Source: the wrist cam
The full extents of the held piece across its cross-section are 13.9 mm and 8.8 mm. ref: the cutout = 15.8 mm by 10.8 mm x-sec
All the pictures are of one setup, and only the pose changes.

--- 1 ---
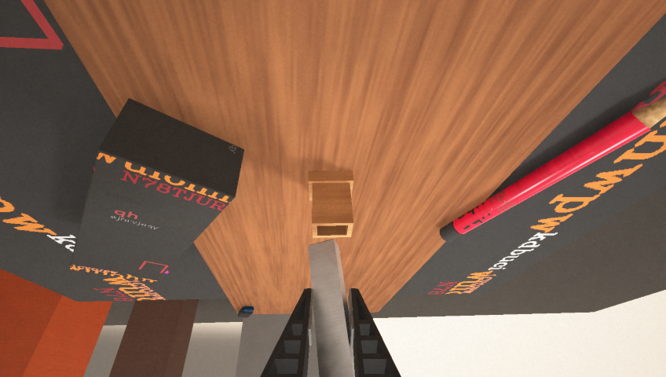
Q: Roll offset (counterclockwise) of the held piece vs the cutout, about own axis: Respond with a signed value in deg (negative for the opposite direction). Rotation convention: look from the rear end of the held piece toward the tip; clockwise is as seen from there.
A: 18.6
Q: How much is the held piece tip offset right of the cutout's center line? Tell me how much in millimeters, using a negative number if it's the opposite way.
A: -4.8
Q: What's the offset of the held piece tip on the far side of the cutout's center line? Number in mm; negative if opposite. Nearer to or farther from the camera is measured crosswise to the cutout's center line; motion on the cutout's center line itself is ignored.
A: 3.6
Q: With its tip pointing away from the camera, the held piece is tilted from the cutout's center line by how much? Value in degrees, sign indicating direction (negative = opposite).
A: -0.2
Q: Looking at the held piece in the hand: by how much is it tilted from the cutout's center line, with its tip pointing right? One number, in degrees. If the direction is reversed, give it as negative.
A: -5.1
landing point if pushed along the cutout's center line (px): (323, 234)

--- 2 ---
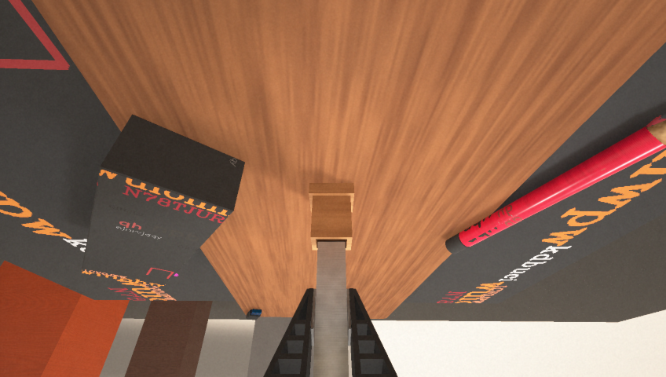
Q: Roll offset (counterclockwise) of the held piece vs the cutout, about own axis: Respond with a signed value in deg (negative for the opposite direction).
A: 0.0
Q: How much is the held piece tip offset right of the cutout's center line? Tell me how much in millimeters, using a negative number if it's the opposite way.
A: 0.0
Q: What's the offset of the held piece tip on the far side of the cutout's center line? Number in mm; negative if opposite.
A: 0.0
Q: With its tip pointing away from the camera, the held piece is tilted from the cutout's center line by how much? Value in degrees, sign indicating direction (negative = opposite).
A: 0.0
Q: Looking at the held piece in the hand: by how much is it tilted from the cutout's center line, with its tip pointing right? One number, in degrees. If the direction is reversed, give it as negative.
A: 0.0
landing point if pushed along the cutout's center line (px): (331, 243)

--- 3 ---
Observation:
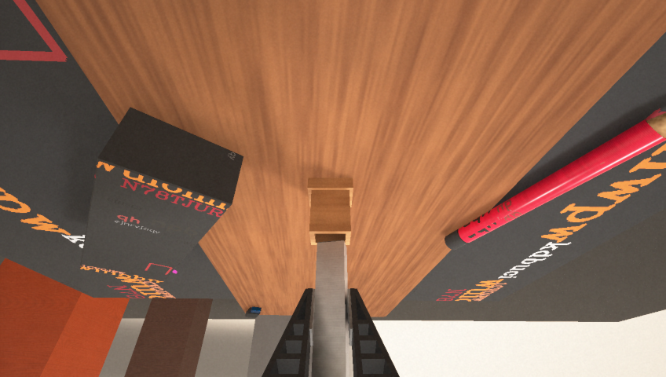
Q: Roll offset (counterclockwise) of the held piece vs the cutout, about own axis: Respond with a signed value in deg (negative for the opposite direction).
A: 11.5
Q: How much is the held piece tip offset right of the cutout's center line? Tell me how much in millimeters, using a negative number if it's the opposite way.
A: 1.0
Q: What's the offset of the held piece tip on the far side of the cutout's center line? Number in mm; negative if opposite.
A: 1.9
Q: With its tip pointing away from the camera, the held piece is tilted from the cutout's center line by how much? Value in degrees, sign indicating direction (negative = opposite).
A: -0.2
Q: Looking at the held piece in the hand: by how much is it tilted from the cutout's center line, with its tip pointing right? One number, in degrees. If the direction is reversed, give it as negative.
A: 0.4
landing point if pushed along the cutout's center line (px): (332, 239)

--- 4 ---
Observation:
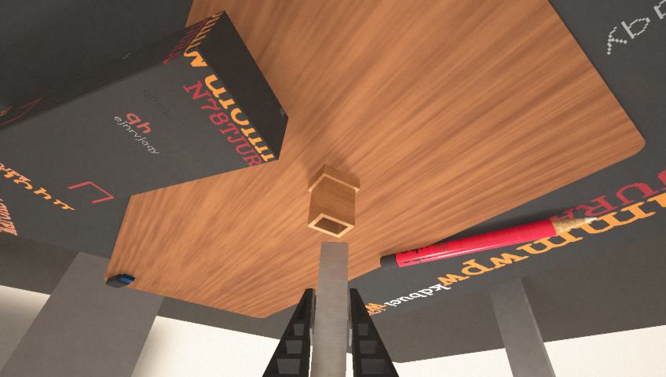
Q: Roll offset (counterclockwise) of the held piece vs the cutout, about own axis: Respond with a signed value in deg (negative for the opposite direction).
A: 31.9
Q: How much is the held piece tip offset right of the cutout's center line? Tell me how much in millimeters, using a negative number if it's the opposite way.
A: 2.8
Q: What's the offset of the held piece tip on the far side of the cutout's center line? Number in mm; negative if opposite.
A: 1.6
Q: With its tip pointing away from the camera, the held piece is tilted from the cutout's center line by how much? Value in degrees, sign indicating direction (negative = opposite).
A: 0.1
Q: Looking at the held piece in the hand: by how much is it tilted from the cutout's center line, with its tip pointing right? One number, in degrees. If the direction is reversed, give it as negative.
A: -0.3
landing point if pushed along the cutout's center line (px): (335, 228)

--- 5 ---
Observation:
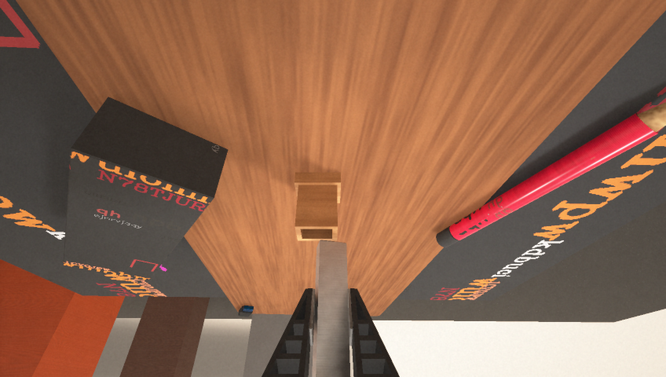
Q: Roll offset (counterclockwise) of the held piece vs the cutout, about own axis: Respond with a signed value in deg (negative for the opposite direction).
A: -12.6
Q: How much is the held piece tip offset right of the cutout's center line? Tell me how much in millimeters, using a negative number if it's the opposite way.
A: 7.6
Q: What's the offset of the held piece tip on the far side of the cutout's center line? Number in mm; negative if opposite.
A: 5.9
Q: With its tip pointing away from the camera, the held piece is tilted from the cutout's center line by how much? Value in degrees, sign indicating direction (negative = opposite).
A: 0.0
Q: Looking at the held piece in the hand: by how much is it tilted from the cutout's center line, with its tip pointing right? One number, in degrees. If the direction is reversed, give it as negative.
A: 0.0
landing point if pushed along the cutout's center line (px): (331, 239)

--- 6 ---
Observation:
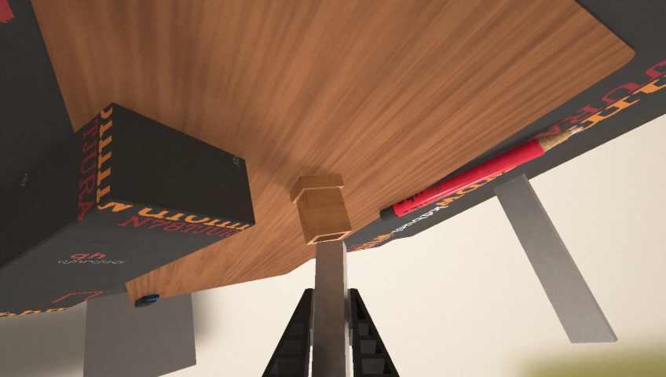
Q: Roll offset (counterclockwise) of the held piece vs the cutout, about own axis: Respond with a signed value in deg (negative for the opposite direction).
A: 36.9
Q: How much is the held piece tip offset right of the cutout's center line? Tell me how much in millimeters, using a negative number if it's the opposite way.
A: 0.5
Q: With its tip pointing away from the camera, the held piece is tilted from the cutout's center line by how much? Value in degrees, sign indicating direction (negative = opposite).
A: 14.9
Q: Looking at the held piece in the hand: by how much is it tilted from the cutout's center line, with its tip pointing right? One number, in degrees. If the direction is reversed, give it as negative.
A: 13.6
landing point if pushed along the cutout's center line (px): (329, 236)

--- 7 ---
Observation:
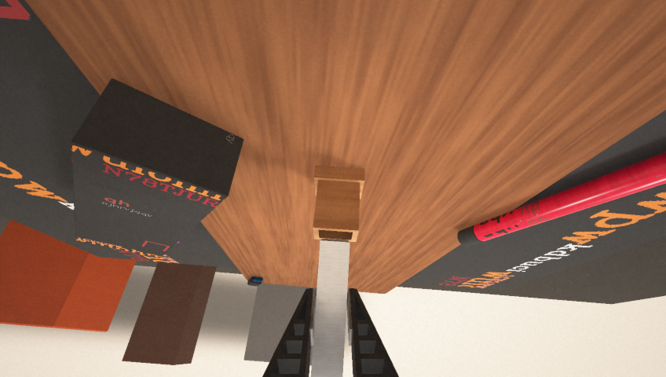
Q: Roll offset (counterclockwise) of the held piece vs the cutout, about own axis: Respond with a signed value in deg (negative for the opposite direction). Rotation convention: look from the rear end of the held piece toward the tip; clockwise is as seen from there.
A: 1.0
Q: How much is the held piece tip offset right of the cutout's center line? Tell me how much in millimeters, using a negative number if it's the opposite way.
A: 0.1
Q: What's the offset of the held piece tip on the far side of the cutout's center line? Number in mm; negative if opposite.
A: 2.2
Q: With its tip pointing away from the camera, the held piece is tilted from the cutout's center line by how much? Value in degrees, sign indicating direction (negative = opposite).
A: -20.6
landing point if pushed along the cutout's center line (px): (335, 236)

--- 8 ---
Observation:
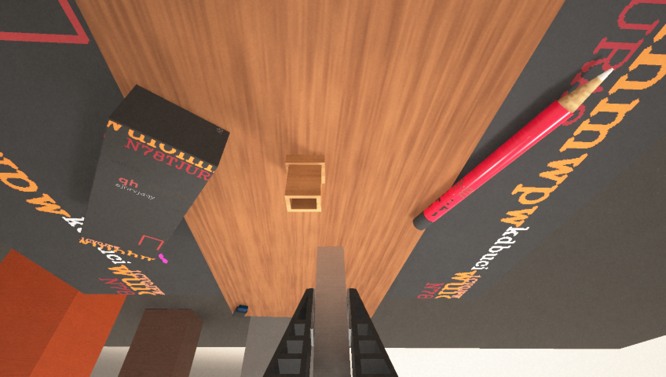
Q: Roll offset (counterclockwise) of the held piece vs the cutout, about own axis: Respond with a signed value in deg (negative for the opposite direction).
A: 0.8
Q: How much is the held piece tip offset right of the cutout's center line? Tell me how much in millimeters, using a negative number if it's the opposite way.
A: 16.2
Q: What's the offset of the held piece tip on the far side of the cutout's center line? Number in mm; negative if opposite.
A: 1.4
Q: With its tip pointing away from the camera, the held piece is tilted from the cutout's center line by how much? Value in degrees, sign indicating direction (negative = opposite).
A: 9.8
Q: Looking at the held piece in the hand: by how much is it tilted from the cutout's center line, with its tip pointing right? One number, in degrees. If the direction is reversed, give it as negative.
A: 0.0
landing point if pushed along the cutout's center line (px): (330, 206)
